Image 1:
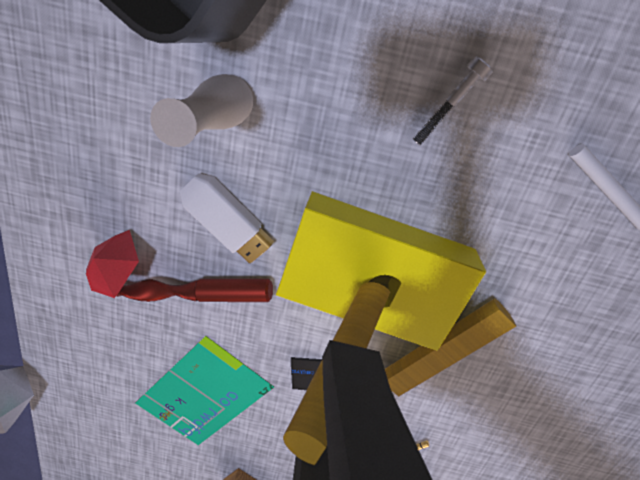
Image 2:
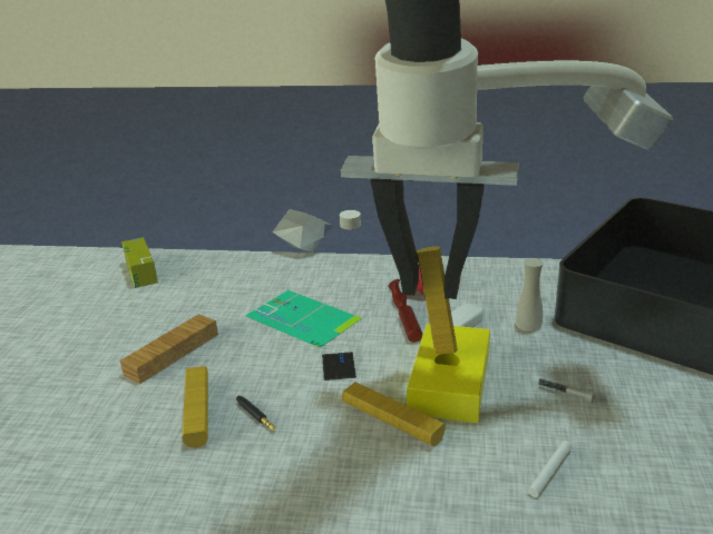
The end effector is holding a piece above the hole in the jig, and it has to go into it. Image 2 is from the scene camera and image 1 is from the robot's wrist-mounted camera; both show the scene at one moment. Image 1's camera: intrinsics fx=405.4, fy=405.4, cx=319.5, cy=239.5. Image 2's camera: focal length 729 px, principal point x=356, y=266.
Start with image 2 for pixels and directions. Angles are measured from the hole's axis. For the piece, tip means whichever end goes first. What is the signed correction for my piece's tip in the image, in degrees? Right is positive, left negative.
-10°
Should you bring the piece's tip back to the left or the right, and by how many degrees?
The left, 10°
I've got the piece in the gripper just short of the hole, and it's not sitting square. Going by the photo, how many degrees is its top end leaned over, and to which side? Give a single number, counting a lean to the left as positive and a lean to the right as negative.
10°
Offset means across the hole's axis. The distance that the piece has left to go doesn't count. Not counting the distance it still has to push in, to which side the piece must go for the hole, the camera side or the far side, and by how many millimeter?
To the camera side, 4 mm.
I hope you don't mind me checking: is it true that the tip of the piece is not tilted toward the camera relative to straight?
No
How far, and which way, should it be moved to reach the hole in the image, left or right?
1 mm right
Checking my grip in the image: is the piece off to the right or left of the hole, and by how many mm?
Left, 1 mm
